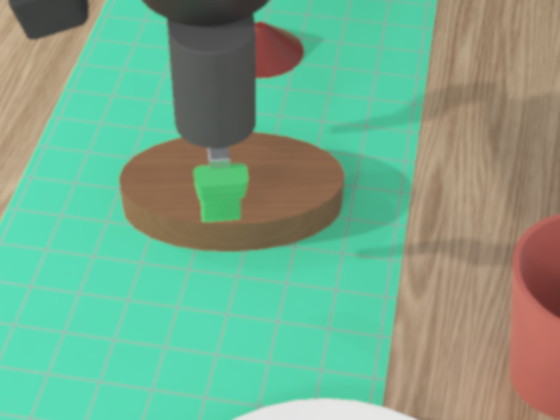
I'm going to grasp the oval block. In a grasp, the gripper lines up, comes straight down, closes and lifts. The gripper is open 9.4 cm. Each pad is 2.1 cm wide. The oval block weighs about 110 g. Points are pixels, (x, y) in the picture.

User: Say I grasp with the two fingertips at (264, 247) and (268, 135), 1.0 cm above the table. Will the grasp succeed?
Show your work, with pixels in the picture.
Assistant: Way in: clear.
The fingers overlap it by 1.3 cm from their tips.
Width at the pads: 7.6 cm
Once gripped, the pads press on it about 5° from head-on.
Weight: about 110 g
Center of mass: (232, 189), 2.0 cm horizontally from the middle of where it's gripped
The pads can hold that.
Answer: Yes
